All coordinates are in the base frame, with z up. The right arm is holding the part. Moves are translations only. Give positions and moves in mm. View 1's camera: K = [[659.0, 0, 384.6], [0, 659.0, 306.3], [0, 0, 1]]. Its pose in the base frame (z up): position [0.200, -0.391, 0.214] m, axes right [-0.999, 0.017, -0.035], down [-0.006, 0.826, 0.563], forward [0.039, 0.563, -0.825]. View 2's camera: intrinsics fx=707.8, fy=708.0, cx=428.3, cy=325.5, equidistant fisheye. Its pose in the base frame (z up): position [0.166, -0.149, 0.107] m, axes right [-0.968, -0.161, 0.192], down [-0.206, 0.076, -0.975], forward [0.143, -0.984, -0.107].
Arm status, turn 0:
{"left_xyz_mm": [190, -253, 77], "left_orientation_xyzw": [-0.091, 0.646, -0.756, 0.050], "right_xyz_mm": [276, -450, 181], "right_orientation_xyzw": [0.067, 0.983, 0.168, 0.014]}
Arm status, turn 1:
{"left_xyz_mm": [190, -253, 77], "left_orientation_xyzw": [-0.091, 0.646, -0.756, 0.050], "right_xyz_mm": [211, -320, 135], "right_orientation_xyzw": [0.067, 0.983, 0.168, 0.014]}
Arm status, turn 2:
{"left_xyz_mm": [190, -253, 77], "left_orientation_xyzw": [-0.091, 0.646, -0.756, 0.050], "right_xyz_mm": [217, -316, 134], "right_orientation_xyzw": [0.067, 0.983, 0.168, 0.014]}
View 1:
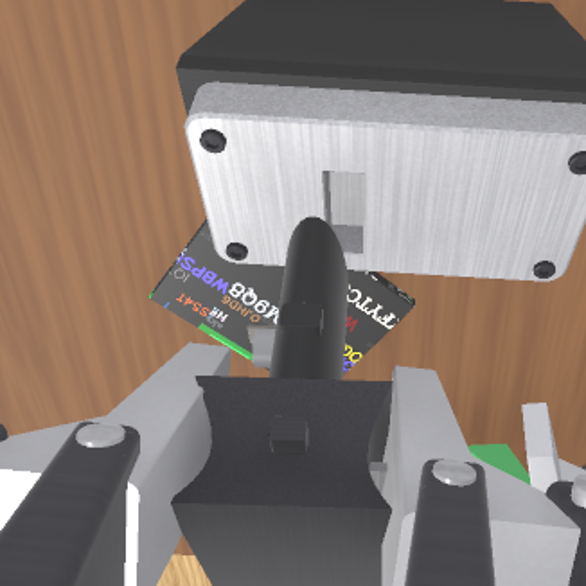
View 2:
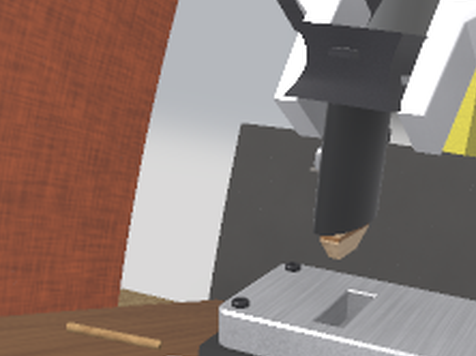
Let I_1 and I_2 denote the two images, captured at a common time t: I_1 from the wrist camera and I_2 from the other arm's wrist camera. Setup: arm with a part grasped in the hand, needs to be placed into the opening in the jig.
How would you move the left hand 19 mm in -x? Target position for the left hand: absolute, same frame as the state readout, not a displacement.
[171, -253, 77]
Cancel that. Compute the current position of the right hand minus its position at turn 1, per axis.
[6, 4, -1]
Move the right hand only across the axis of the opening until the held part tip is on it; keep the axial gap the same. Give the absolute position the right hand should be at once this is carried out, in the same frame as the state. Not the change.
[214, -312, 133]
